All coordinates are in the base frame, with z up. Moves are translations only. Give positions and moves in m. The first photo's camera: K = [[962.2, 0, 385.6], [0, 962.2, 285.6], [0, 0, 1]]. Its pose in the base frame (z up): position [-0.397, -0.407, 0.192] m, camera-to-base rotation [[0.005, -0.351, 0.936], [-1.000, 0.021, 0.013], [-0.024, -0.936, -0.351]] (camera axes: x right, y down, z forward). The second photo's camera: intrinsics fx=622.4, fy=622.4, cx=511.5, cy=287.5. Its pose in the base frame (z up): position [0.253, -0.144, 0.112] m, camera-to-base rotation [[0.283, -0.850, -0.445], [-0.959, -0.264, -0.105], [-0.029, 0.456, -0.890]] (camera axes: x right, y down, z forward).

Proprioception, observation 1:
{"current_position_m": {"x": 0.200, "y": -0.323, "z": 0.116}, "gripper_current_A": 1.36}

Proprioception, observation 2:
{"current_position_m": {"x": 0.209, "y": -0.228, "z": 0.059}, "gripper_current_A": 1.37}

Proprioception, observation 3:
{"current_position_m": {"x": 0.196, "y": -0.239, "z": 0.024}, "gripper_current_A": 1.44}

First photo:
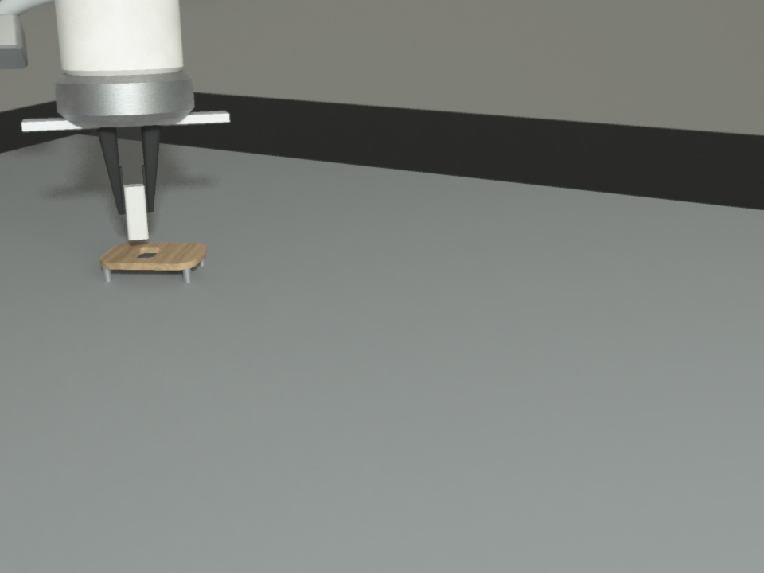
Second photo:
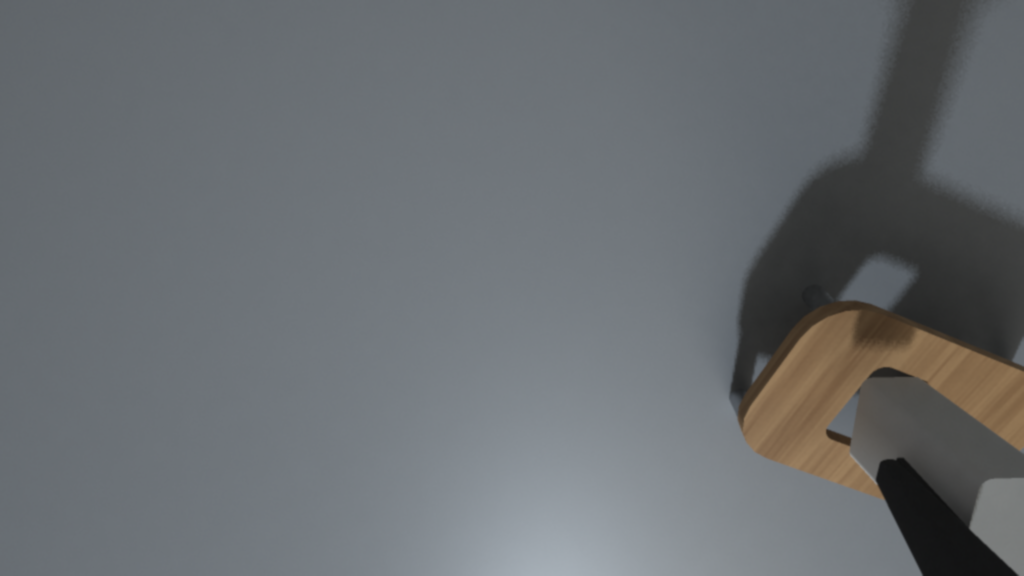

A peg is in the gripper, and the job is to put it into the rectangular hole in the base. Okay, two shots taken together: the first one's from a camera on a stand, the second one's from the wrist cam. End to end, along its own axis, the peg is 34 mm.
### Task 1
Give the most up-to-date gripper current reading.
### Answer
1.44 A
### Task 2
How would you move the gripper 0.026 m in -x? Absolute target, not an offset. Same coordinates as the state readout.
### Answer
{"x": 0.170, "y": -0.239, "z": 0.024}
